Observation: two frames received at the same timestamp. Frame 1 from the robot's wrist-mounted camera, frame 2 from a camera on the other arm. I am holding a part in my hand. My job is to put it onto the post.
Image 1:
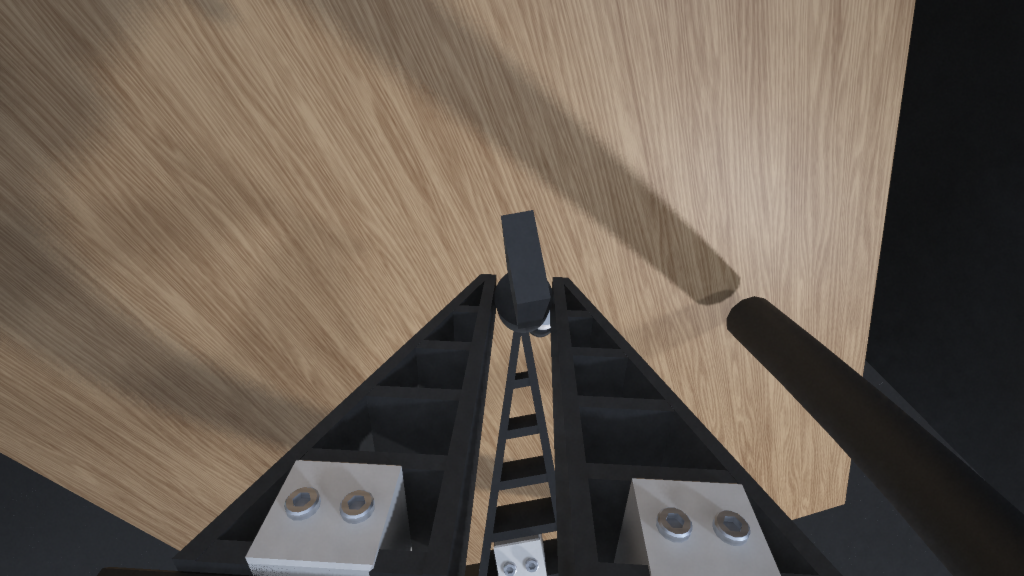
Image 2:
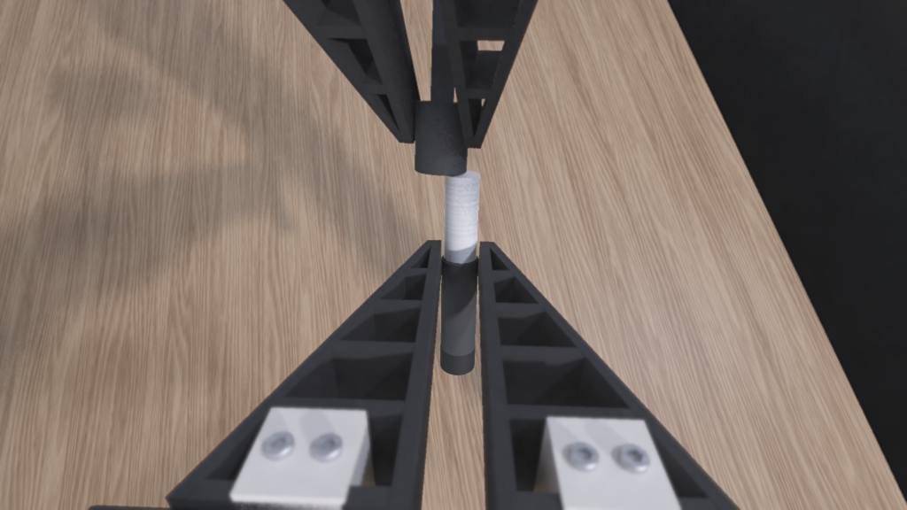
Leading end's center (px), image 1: (523, 307)
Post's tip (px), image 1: (545, 307)
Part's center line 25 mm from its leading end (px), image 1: (523, 294)
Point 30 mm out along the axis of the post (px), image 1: (548, 296)
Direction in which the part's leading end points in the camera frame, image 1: [0.02, 0.18, 0.98]
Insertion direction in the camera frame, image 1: [0.04, 0.14, 0.99]
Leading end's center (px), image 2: (440, 171)
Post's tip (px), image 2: (462, 174)
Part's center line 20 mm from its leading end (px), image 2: (442, 106)
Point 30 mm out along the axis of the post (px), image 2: (465, 73)
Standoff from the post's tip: 0.1 cm
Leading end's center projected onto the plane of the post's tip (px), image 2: (440, 172)
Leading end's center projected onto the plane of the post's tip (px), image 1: (523, 307)

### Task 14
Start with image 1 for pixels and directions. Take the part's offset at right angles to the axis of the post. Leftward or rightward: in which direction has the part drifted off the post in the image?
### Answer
Leftward

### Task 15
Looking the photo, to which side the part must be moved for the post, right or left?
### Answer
Right

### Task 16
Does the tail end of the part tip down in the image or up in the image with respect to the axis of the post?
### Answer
Up

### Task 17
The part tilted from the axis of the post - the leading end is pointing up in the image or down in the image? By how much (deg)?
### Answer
2° down
